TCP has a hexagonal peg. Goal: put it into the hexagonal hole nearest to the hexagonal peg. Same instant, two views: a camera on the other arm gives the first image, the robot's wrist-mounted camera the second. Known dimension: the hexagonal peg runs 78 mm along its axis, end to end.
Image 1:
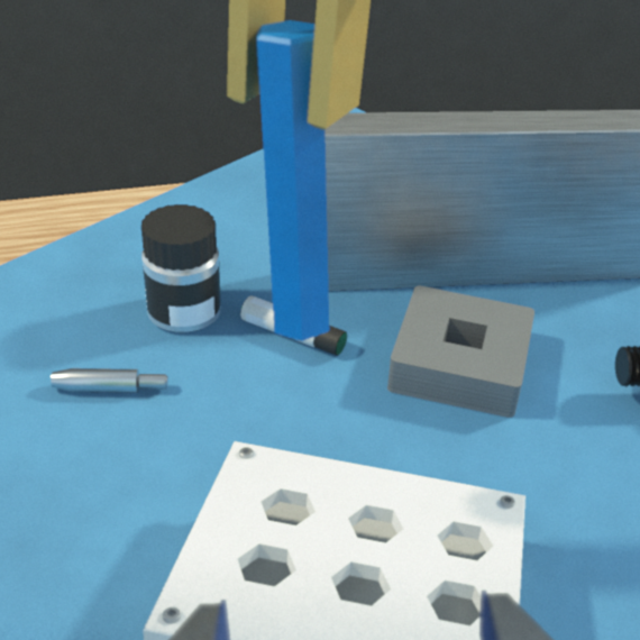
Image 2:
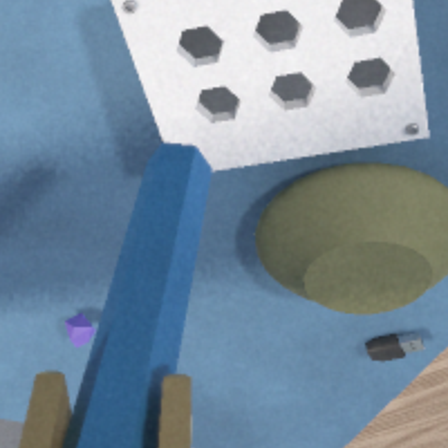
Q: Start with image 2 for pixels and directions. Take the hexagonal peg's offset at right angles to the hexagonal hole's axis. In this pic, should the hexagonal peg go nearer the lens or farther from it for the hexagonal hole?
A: Farther
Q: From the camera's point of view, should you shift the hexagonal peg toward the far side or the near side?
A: The far side
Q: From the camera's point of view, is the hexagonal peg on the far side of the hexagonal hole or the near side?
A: The near side
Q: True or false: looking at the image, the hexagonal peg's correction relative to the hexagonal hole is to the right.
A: True
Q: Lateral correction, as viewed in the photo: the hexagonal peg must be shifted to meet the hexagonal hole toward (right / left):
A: Right
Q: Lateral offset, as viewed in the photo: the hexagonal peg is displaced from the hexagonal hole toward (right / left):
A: Left
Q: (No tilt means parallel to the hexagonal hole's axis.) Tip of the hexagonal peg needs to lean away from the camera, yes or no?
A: Yes
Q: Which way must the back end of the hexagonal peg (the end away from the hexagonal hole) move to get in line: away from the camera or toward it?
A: Toward it
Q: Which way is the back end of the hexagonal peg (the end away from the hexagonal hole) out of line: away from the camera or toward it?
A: Away from the camera
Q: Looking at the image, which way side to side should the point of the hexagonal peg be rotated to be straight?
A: Left
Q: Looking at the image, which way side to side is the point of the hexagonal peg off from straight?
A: Right
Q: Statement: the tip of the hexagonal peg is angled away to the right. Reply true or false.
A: true
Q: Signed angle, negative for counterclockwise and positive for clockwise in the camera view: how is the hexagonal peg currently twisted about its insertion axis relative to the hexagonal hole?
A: 16°
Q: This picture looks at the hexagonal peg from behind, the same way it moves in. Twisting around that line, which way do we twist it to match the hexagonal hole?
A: Counterclockwise.
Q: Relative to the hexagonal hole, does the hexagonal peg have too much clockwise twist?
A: Yes.
